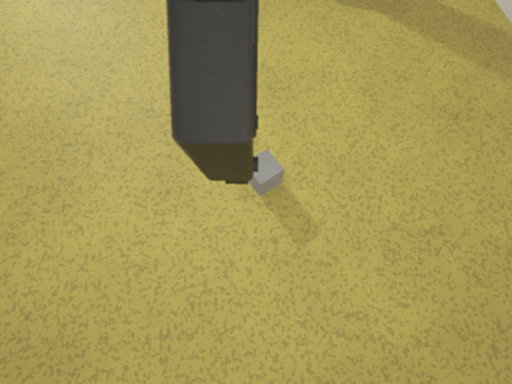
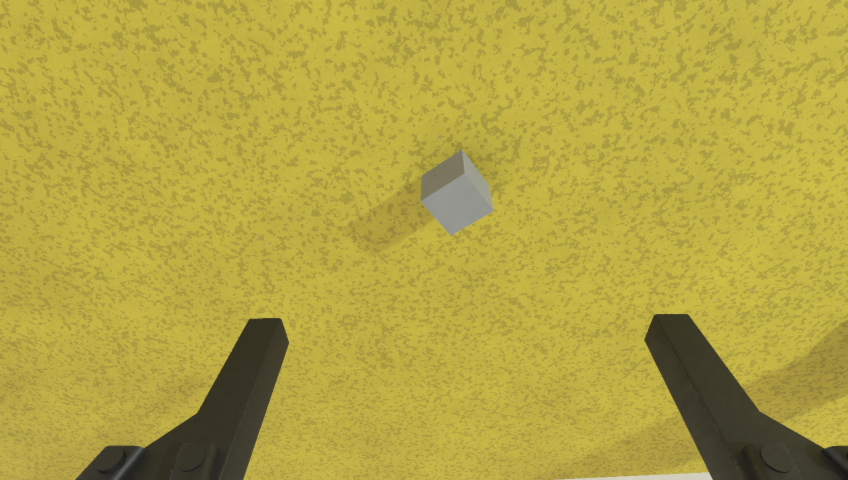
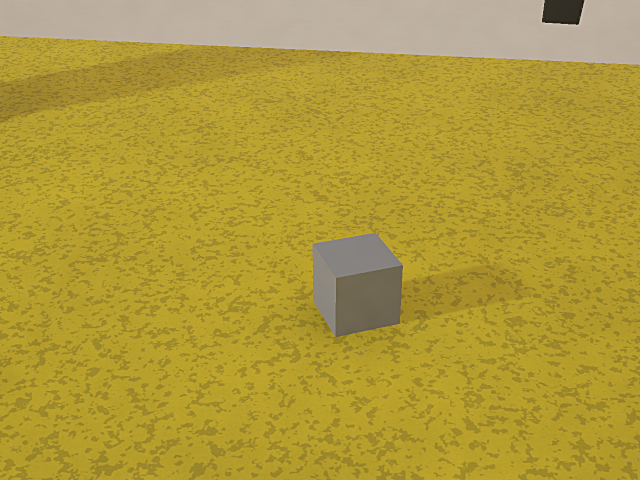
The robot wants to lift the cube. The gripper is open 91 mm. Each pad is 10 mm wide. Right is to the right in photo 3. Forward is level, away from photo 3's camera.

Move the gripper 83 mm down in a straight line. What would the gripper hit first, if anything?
Nothing
